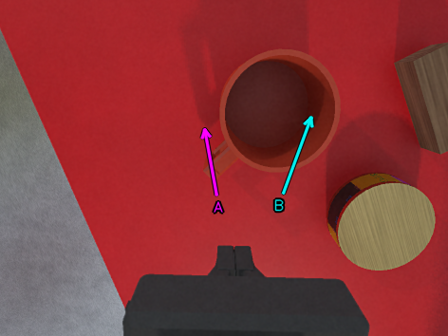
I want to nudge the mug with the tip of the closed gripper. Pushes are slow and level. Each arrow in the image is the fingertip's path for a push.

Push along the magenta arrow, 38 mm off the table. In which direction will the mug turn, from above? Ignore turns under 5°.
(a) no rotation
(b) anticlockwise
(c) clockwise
c
